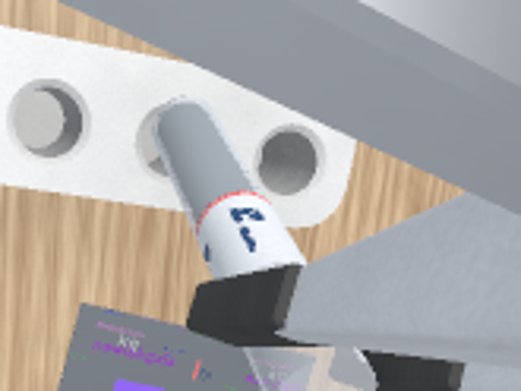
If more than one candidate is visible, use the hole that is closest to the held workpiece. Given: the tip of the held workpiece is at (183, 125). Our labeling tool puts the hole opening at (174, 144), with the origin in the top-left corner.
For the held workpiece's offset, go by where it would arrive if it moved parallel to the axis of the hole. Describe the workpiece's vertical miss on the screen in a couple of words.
Too far up

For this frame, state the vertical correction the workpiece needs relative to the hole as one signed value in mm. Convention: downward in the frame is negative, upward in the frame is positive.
-4.3 mm

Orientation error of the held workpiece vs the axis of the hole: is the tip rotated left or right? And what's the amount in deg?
1 degree right

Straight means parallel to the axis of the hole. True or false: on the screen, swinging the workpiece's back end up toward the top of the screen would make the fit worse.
False

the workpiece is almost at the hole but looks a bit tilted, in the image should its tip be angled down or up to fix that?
its tip should be angled down.

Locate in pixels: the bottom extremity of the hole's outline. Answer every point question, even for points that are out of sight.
(174, 178)

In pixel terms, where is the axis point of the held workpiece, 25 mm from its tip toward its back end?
(209, 176)

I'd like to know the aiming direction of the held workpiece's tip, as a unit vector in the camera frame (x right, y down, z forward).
[-0.18, -0.62, 0.76]

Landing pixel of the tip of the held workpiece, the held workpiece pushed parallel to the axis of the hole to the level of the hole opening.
(178, 125)

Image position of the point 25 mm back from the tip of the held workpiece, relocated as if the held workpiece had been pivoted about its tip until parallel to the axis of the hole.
(215, 129)

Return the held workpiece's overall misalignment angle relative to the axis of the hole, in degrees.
21
